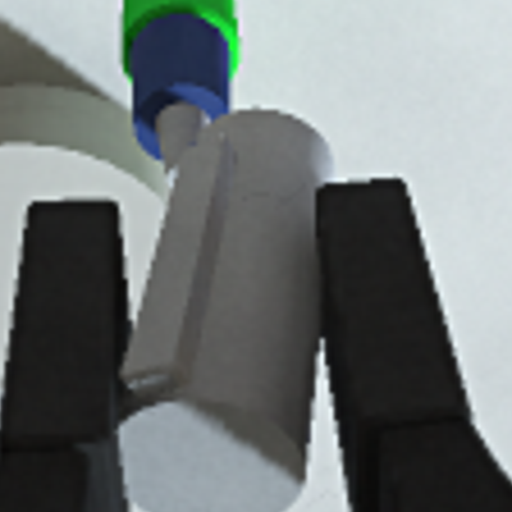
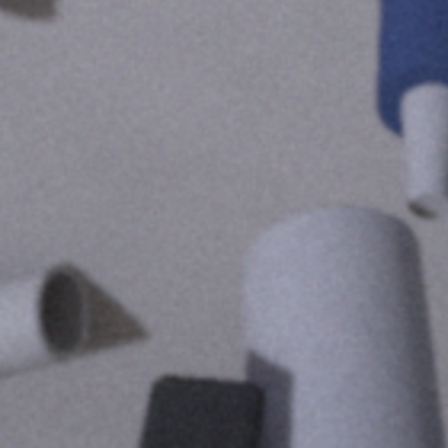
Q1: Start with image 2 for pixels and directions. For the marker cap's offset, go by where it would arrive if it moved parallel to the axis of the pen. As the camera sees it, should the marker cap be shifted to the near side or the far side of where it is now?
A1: the near side
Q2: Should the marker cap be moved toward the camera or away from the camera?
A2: toward the camera
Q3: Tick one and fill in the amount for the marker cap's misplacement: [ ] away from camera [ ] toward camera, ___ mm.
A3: Away from camera, 2 mm
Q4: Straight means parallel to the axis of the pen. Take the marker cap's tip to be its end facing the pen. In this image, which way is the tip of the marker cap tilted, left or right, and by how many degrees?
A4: Left, 9 degrees
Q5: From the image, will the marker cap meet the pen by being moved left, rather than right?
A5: No
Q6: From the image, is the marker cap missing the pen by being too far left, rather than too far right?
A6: Yes
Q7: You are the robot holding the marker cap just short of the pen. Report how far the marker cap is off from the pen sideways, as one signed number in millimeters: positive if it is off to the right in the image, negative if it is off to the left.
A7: -8 mm
